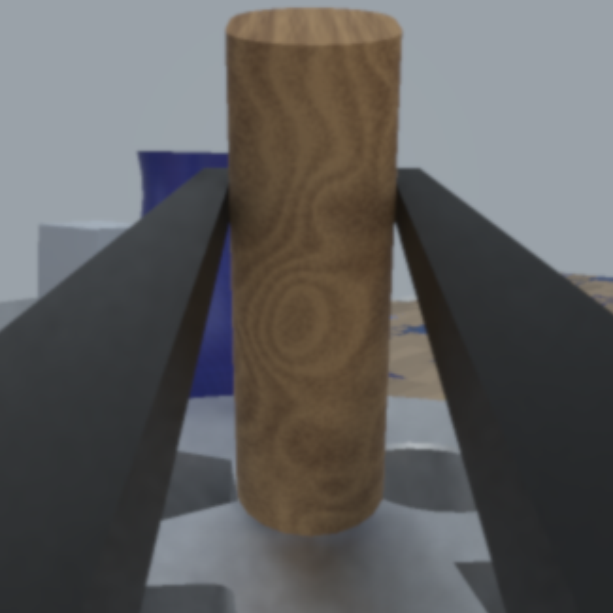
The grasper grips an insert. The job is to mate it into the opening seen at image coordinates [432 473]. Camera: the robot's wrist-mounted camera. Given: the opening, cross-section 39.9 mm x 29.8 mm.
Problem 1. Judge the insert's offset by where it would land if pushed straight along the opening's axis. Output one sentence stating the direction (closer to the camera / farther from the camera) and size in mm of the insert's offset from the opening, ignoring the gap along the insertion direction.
The insert is 17.3 mm closer to the camera.
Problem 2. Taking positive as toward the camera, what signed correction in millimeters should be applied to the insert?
-17.3 mm
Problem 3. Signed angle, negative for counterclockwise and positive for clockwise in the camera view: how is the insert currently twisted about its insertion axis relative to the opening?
8°
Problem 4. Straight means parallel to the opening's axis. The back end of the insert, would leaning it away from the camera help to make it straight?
Yes
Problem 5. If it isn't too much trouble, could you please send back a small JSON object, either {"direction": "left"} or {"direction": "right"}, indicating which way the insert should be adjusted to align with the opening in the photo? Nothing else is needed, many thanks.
{"direction": "right"}
